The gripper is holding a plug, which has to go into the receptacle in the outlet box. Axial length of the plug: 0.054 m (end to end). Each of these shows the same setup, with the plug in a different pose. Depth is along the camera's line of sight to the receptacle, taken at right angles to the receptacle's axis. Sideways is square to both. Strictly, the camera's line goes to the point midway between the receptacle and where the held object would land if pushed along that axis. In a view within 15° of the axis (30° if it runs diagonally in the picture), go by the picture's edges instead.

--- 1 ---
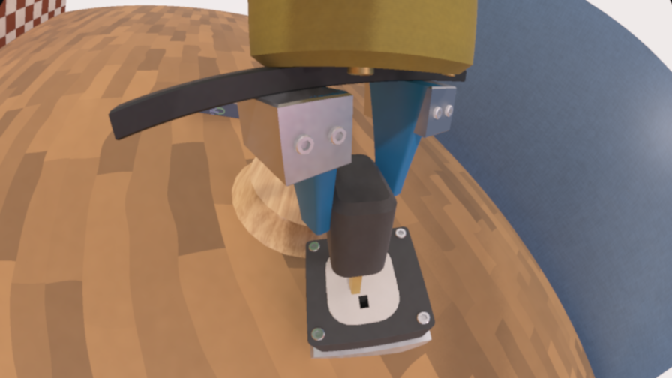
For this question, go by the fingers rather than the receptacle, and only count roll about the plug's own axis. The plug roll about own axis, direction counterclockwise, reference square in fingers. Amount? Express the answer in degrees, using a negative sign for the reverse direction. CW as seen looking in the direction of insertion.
-30
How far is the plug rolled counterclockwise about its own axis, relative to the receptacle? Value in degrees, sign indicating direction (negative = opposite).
3
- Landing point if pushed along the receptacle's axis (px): [351, 275]

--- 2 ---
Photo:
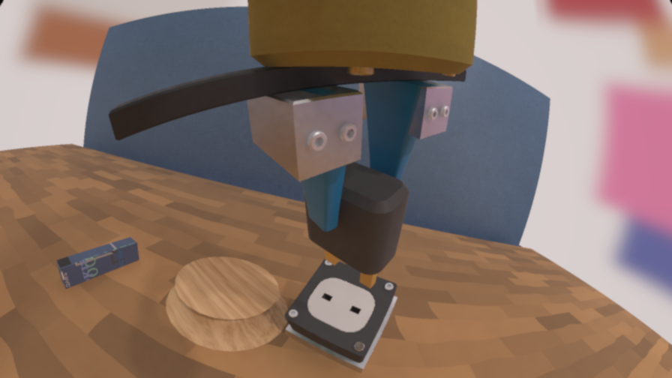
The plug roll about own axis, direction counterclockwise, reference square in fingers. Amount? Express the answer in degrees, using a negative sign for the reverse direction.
12
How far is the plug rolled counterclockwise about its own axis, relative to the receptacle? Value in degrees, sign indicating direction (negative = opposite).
-12
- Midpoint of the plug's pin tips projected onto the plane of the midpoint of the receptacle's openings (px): [349, 312]

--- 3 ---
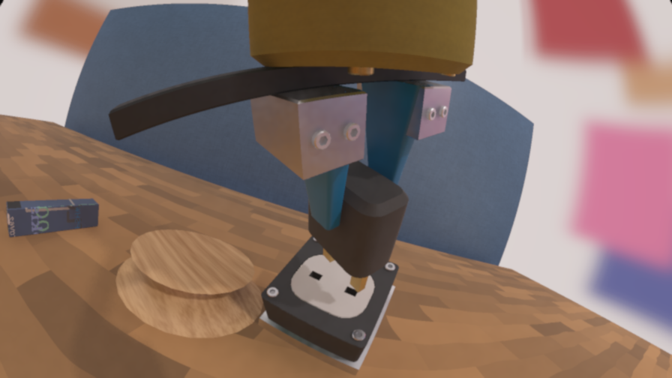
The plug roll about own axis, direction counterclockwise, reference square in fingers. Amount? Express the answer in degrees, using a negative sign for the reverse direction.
0
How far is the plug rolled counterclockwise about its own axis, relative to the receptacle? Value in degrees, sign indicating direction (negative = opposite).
-27
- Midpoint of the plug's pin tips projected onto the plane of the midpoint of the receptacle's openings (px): [339, 290]

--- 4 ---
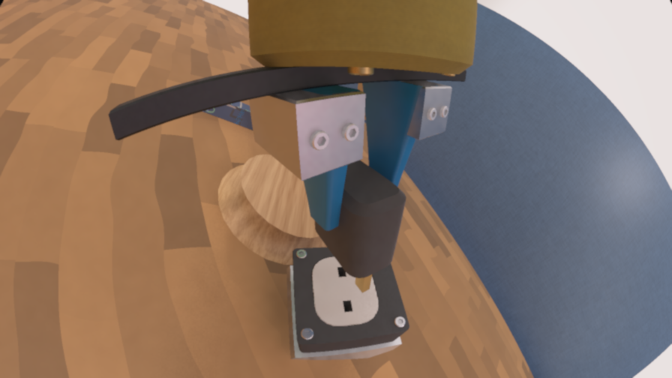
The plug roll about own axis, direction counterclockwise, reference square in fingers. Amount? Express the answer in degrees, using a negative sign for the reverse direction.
-8
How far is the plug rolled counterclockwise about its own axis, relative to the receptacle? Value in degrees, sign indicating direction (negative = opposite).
21
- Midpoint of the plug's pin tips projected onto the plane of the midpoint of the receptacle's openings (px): [344, 288]

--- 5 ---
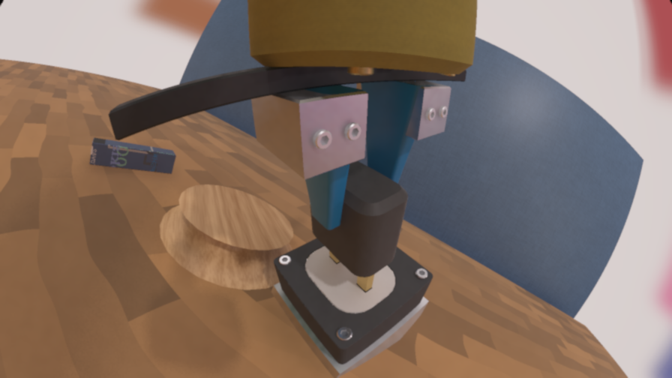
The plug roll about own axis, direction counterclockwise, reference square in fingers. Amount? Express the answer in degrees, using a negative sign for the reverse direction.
0
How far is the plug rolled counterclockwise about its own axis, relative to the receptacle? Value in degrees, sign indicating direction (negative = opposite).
0
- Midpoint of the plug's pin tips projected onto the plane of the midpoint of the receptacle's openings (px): [349, 271]

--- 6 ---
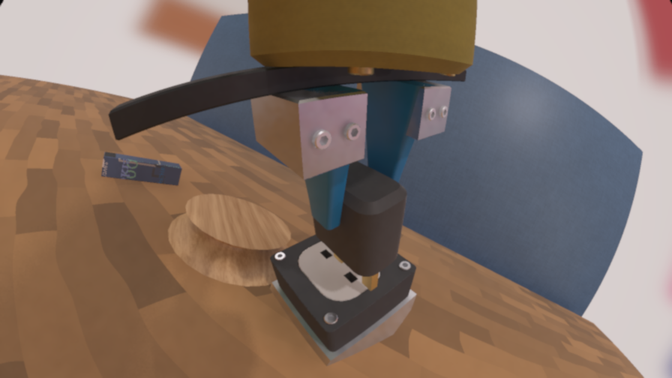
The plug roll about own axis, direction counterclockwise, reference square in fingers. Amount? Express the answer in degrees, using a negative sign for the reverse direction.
0
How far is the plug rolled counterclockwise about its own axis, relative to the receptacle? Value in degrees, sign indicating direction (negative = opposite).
0
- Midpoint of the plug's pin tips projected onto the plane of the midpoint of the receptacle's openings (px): [354, 279]

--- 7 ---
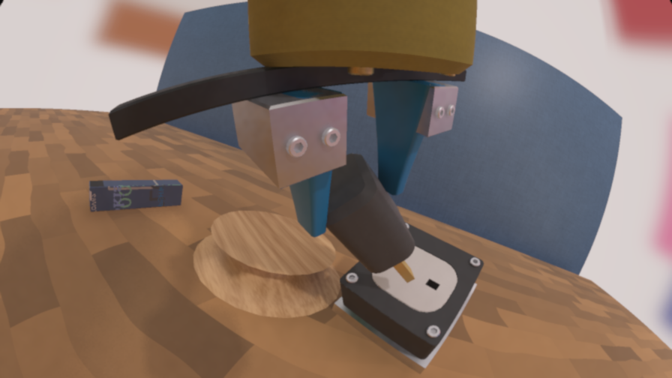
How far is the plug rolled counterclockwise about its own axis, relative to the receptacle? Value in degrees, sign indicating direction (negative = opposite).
-39
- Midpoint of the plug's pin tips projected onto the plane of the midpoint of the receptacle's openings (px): [400, 274]

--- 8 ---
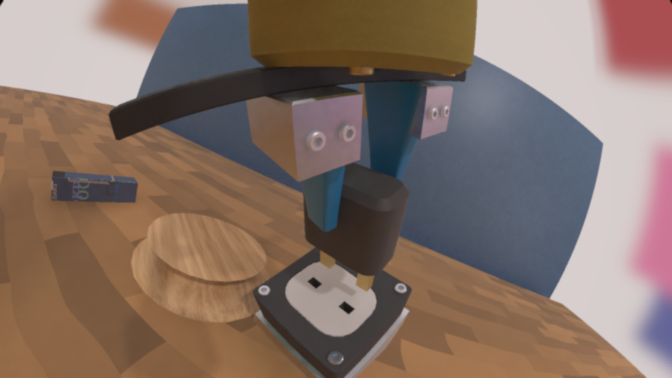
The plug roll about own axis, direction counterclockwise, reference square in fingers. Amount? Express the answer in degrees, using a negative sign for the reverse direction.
14
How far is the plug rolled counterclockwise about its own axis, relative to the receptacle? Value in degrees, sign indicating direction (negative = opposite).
4
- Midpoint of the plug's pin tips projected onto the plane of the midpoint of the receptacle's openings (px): [344, 285]
